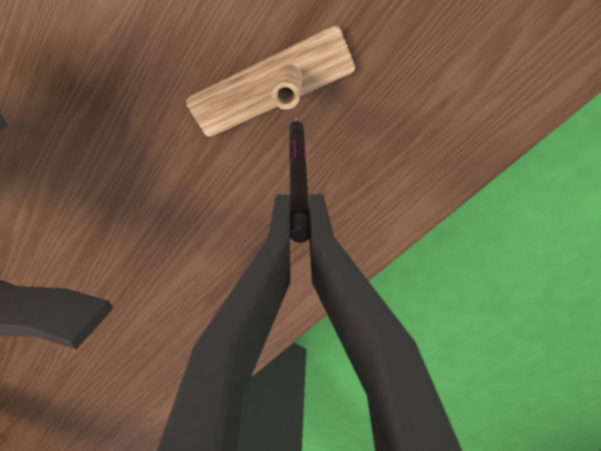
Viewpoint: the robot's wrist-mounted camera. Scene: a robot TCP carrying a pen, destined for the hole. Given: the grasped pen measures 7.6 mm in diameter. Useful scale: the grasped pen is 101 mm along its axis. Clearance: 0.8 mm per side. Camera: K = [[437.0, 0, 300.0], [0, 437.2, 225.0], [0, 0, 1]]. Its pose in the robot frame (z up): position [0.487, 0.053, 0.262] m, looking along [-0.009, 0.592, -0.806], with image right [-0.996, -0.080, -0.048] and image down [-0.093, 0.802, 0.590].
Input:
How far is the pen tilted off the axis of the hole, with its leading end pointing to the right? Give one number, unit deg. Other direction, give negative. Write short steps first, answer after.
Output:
Leading end at (296, 119)
50 mm back along its center line: (297, 165)
If it were straight, that would be at (290, 163)
The difference has a component of 8.1 px to the right
At about 2.24 px/mm, that's 8.1 / 2.24 = 3.6 mm
Its rear end leans asin(3.6 / 50) = 4° that way, so its leading end points to the left
Answer: -4
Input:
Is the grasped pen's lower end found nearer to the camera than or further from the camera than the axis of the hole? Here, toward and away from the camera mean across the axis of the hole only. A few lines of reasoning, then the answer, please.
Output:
Leading end at (296, 119), hole at (285, 96)
Gap along the axis ≈ 1.3 mm
Pushed straight in, it lands at (296, 118)
Its miss has a component of 19.3 px further from the camera
Scale that way ≈ 1.81 px/mm
Offset = 19.3 / 1.81 = 10.7 mm
Answer: Further
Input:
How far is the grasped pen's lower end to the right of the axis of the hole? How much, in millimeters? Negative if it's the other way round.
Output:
7.5
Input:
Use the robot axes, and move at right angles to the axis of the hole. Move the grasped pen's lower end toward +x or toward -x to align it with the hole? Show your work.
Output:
Move to the right ≈ -7.5 mm, along [-1.00, 0.10, 0.00]
Move further from the camera ≈ -10.7 mm, along [0.10, 1.00, 0.00]
x: -7.5 × -1.0 + -10.7 × 0.1 = 6.4 mm
Answer: +x
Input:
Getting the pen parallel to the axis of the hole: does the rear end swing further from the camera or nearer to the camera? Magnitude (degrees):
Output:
0 degrees
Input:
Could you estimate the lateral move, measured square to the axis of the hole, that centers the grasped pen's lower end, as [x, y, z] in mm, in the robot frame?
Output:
[6.5, -11.3, 0.0]
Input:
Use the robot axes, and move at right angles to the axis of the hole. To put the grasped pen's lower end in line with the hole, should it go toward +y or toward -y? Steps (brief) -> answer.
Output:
Move to the right ≈ -7.5 mm, along [-1.00, 0.10, 0.00]
Move further from the camera ≈ -10.7 mm, along [0.10, 1.00, 0.00]
y: -7.5 × 0.1 + -10.7 × 1.0 = -11.4 mm
Answer: -y
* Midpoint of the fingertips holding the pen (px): (299, 218)
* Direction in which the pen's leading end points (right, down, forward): [-0.02, -0.61, 0.80]
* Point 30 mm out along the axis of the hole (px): (281, 118)
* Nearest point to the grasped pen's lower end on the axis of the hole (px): (285, 97)
